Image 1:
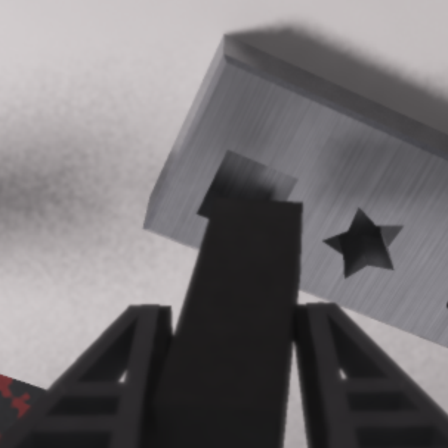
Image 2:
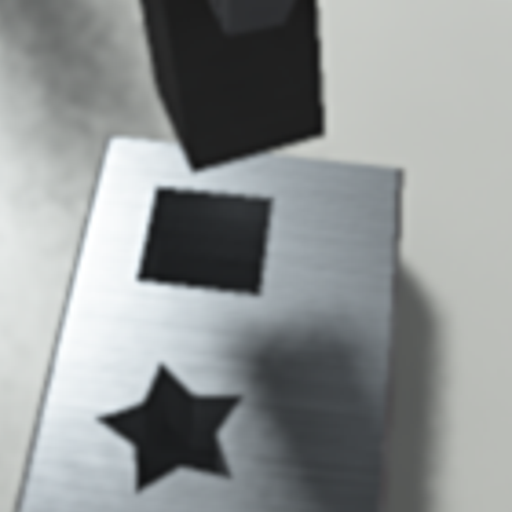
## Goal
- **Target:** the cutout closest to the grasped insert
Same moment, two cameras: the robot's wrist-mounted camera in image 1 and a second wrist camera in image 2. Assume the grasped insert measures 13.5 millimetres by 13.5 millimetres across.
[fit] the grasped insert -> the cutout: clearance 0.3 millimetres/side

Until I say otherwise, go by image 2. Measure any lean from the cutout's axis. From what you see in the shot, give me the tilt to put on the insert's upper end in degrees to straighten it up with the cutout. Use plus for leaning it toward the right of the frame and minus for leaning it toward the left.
7°
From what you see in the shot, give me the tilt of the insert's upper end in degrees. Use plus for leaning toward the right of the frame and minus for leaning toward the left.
-7°
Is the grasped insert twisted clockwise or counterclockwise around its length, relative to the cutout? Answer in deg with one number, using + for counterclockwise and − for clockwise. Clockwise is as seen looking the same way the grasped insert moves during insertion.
+25
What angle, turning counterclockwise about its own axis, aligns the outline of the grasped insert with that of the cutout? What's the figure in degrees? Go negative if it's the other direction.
-25
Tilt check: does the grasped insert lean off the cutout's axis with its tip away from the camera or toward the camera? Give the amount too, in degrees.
Toward, 6 degrees
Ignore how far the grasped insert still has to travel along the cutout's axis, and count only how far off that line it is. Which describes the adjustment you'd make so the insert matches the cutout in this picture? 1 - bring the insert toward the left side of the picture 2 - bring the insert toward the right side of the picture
1
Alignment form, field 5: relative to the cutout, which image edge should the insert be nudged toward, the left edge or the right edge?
Left edge
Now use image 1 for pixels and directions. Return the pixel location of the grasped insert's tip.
(259, 235)
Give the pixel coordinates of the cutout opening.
(246, 196)
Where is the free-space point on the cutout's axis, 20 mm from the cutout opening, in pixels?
(249, 248)
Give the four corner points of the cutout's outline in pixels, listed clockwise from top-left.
(227, 149), (298, 179), (265, 241), (196, 214)
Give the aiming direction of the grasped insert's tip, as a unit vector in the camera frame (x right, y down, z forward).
[0.11, -0.49, 0.87]
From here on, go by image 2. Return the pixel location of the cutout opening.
(206, 238)
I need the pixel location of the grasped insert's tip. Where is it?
(238, 114)
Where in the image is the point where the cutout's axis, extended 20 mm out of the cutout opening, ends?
(206, 119)
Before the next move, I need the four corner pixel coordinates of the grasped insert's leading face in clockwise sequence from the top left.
(156, 93), (279, 59), (326, 138), (192, 177)
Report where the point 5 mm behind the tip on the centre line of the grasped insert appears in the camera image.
(233, 75)
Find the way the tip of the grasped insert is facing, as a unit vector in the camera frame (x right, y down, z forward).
[0.11, 0.69, 0.72]
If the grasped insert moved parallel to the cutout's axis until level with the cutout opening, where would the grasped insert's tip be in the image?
(234, 242)
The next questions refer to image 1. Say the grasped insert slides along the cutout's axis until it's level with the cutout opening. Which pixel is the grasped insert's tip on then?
(255, 182)
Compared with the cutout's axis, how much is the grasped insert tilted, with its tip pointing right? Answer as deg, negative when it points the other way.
+8
